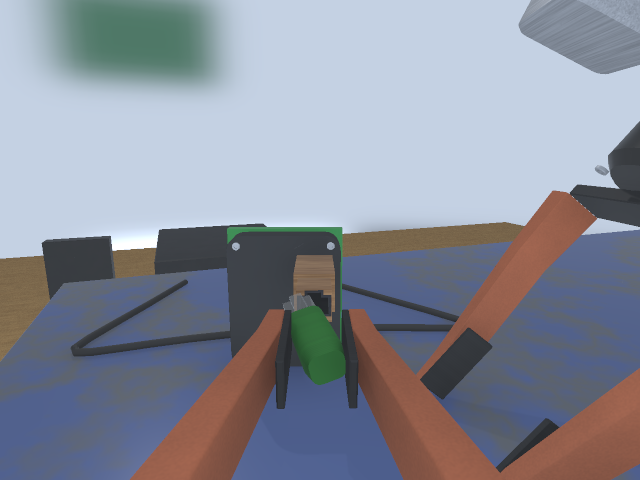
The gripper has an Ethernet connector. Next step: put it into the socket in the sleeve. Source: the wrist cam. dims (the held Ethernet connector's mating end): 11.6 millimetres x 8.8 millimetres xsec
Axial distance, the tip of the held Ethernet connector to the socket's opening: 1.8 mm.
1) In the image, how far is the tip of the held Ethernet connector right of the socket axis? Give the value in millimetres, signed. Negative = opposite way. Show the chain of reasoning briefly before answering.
Tip at [297, 305], socket at [314, 305]
Gap along the axis ≈ 1.8 mm
Pushed straight in, it lands at [297, 304]
Its miss has a component of 16.4 px left
Scale that way ≈ 2.38 px/mm
Offset = 16.4 / 2.38 = 6.9 mm
=> -6.9
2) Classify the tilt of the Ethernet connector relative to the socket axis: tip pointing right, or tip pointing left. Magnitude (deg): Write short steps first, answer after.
Tip at [297, 305]
30 mm back along its center line: [315, 342]
If it were straight, that would be at [293, 337]
The difference has a component of 21.8 px right
At about 2.89 px/mm, that's 21.8 / 2.89 = 7.5 mm
Its rear end leans asin(7.5 / 30) = 14° that way, so its tip points left
=> Left, 14°
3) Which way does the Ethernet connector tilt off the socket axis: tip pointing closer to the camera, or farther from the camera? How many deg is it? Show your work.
Tip at [297, 305]
30 mm back along its center line: [315, 342]
If it were straight, that would be at [293, 337]
The difference has a component of 4.2 px farther from the camera
At about 2.67 px/mm, that's 4.2 / 2.67 = 1.6 mm
Its rear end leans asin(1.6 / 30) = 3° that way, so its tip points closer to the camera
=> Closer, 3°
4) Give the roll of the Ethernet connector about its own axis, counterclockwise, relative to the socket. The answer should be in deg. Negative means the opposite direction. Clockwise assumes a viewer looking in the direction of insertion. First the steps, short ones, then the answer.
Across its tip, its midline runs from [284, 310] to [310, 301]
Matched to the socket, that would run from [283, 307] to [311, 304]
So it's rolled about 14° counterclockwise
=> +14
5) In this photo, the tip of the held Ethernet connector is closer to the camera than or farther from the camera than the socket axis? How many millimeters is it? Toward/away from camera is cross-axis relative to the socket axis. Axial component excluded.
Closer, 0.3 mm
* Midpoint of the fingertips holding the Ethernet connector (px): [316, 328]
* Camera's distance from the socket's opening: 17.5 cm
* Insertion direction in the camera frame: [-0.01, -0.21, 0.98]
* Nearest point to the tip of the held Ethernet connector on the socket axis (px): [314, 307]
